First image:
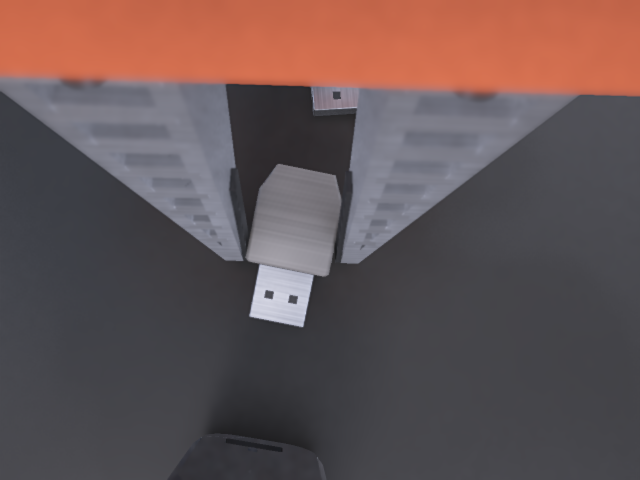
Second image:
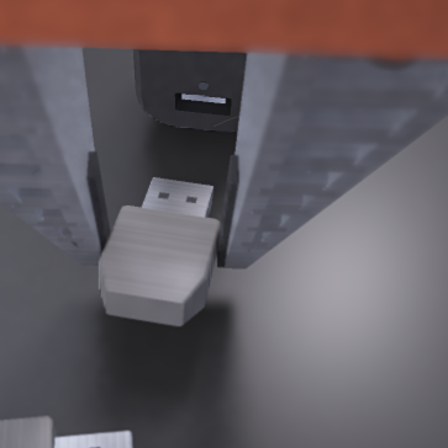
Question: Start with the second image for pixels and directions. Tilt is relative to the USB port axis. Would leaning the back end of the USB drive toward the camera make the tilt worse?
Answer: Yes
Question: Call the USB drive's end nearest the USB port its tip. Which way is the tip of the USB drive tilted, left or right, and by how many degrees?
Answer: Right, 3 degrees
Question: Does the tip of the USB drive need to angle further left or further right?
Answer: Further left
